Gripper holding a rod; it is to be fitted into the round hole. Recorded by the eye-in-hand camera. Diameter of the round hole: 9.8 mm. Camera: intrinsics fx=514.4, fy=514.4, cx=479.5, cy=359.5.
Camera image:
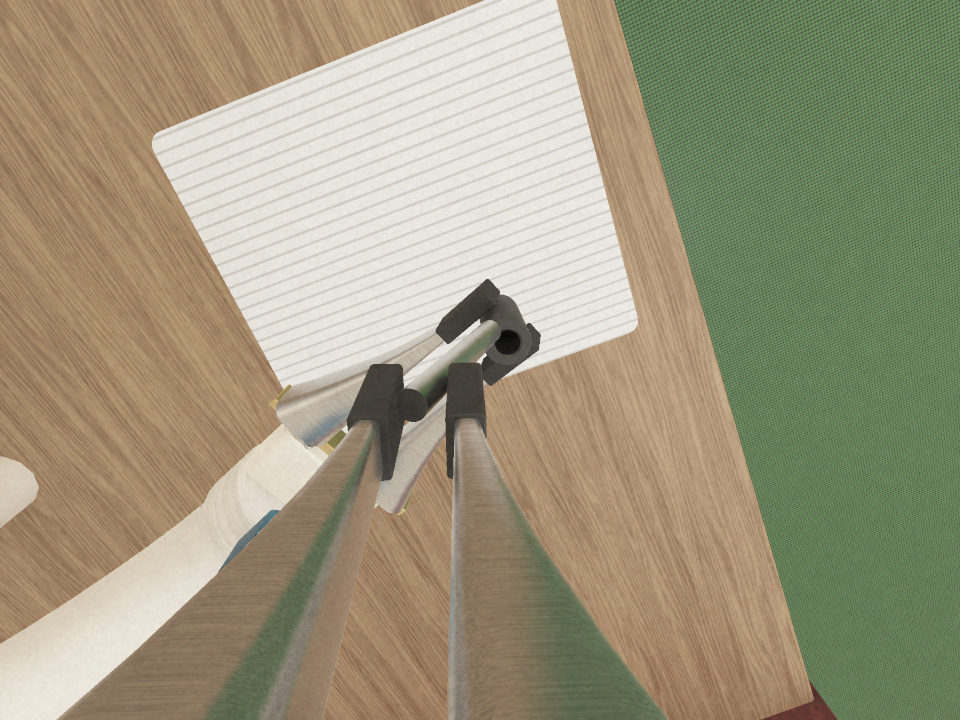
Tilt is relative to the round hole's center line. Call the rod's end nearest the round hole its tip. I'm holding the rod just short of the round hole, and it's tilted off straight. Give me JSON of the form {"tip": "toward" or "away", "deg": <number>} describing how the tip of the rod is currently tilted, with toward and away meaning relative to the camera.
{"tip": "away", "deg": 6}
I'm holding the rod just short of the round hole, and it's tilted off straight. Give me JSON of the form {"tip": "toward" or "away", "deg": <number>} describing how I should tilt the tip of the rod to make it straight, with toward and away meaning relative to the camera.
{"tip": "toward", "deg": 6}
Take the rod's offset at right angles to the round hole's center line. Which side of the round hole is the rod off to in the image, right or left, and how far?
Left, 5.4 mm
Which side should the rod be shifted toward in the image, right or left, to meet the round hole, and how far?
Right, 5.4 mm
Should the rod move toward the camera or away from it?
away
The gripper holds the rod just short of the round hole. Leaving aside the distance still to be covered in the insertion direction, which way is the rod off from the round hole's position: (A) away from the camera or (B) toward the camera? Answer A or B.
B
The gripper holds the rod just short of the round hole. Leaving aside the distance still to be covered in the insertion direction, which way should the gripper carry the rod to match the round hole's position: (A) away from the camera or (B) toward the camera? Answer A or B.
A
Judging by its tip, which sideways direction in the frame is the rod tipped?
Right
